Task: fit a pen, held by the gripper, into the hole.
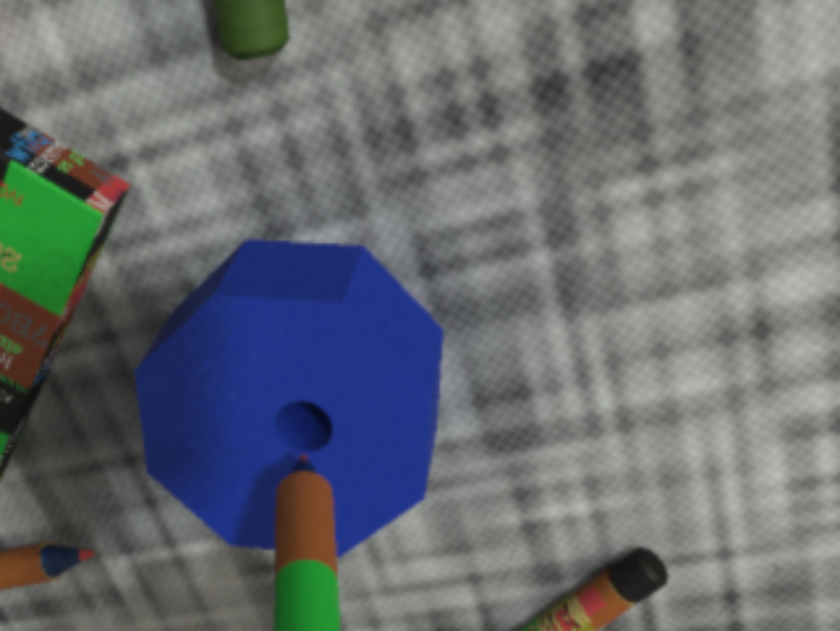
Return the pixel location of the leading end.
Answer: (303, 456)

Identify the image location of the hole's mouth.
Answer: (303, 427)

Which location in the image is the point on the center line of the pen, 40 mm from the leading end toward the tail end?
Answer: (306, 604)

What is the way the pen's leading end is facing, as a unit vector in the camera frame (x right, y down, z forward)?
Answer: [0.00, -0.61, 0.79]

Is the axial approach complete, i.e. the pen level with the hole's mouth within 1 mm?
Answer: No

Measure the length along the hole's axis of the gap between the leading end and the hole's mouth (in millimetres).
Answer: 9.6 mm

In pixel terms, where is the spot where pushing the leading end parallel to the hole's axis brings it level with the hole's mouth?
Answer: (313, 428)

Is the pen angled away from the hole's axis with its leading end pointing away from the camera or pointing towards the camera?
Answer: Away

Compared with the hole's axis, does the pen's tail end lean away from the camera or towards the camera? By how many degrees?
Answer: Towards, 3 deg

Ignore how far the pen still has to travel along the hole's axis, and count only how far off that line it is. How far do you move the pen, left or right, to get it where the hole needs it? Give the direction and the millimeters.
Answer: 1.7 mm left

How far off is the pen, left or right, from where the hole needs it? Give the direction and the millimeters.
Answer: 1.7 mm right

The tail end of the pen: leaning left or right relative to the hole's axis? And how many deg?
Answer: Right, 11 deg
